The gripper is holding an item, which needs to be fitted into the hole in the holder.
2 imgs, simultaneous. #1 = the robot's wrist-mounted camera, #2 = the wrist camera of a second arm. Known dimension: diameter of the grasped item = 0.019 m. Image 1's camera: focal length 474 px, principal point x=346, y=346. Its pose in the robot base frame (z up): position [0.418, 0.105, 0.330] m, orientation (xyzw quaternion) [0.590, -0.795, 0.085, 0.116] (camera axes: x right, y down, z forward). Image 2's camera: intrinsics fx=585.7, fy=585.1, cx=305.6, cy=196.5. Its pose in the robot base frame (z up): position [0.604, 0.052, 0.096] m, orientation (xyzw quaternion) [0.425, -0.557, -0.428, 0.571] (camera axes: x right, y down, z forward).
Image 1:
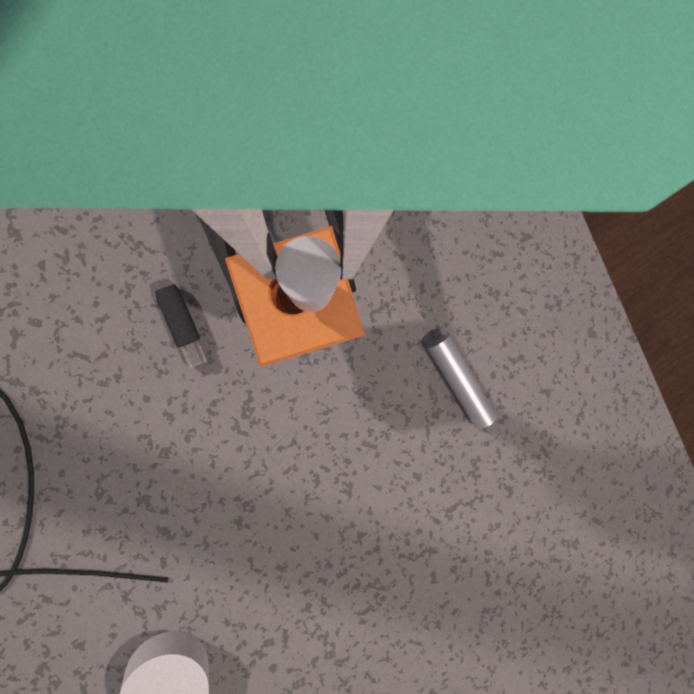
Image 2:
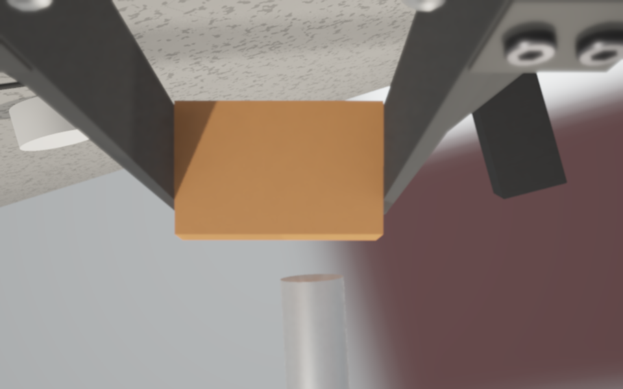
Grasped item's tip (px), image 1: x=311, y=290
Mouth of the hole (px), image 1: x=291, y=292
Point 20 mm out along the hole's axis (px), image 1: x=287, y=291
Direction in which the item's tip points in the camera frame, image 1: [-0.06, -0.03, 1.00]
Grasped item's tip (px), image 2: x=311, y=277
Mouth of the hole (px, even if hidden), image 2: x=279, y=233
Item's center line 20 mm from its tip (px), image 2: x=315, y=344
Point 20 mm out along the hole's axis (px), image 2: x=279, y=300
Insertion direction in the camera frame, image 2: [0.00, -1.00, -0.02]
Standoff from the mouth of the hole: 13.5 mm
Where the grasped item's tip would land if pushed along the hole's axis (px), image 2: x=311, y=232
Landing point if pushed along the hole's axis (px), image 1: x=312, y=291

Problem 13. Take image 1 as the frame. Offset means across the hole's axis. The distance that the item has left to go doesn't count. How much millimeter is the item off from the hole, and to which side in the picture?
9.8 mm to the right

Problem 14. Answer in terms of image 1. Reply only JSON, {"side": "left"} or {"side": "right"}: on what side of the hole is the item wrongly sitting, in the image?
{"side": "right"}

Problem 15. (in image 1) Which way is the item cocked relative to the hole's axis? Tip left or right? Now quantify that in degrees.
2.4 degrees left

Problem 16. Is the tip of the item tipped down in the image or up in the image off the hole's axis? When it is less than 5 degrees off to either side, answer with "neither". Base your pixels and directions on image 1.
neither
